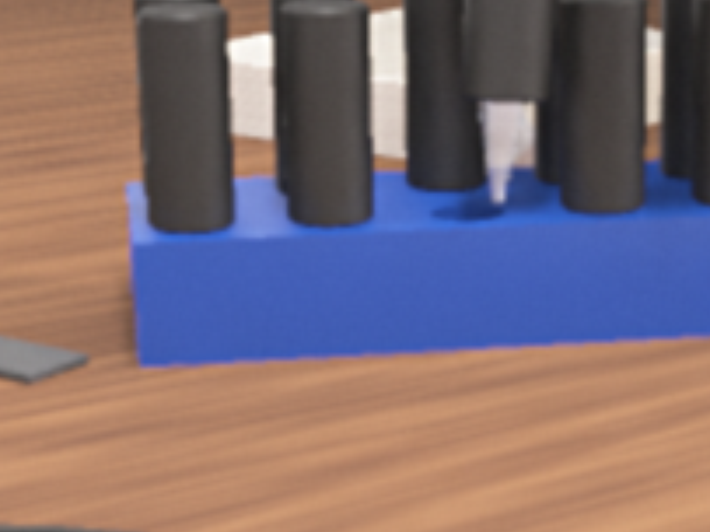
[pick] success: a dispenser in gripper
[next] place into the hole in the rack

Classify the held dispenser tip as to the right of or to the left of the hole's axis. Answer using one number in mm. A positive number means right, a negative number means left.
7.0
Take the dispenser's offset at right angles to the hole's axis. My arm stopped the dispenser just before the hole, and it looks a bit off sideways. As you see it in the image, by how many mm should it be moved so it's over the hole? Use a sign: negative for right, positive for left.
+7.0 mm
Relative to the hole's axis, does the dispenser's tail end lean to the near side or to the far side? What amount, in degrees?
5° to the far side
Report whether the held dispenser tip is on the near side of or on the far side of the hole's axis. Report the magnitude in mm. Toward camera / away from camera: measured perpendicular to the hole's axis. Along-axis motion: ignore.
Can't tell exactly from this view: somewhere between 14.0 mm to the near side and 2.0 mm to the far side. I'd look again from closer, or from another side.
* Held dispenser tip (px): [496, 200]
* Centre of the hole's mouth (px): [467, 213]
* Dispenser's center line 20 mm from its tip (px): [502, 117]
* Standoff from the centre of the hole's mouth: 4.3 mm
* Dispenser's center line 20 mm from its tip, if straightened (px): [496, 118]
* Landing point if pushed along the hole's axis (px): [497, 218]
